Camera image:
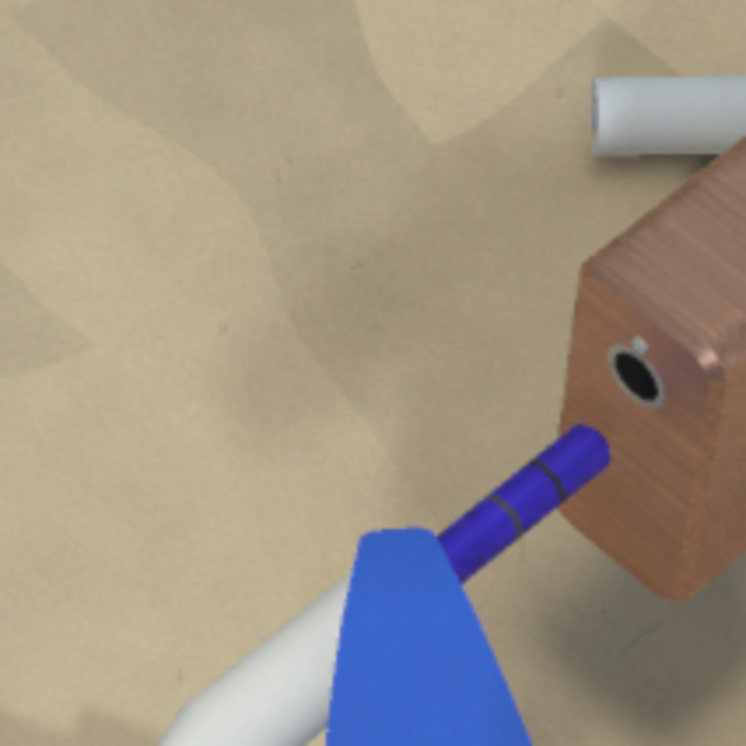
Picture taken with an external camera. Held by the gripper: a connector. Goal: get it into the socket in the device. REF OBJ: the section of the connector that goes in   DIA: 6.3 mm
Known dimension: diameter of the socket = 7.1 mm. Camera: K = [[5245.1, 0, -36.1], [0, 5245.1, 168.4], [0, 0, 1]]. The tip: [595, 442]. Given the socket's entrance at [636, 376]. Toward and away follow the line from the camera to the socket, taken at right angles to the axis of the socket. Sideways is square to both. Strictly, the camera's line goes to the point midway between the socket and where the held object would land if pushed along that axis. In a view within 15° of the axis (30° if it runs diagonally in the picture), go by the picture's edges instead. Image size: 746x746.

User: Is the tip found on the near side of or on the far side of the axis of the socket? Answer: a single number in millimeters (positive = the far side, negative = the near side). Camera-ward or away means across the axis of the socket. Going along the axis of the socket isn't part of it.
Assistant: 7
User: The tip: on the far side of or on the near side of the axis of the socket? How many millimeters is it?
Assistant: 7 mm to the far side
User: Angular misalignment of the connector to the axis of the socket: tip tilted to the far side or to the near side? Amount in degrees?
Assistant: 3° to the far side
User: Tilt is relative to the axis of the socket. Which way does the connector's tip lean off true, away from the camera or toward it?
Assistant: Away
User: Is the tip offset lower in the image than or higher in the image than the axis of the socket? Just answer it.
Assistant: lower
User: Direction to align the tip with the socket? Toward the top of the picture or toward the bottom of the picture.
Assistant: up
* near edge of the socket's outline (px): [647, 367]
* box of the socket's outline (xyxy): [614, 351, 658, 401]
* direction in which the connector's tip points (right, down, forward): [0.72, -0.51, 0.46]
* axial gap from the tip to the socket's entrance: 6 mm
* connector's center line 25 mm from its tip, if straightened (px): [449, 559]
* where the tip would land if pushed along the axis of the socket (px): [631, 413]
